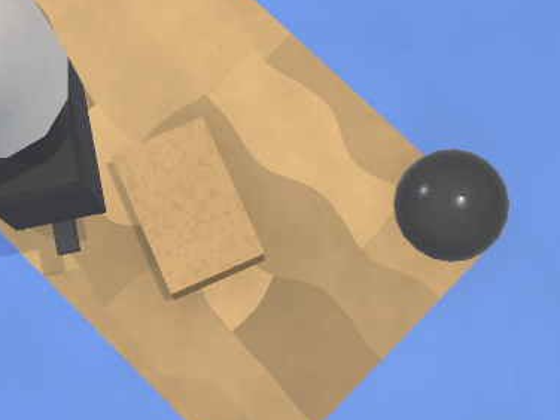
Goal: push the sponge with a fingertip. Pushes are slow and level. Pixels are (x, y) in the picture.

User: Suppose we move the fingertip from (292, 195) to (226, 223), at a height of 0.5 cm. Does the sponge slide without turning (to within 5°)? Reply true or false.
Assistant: false
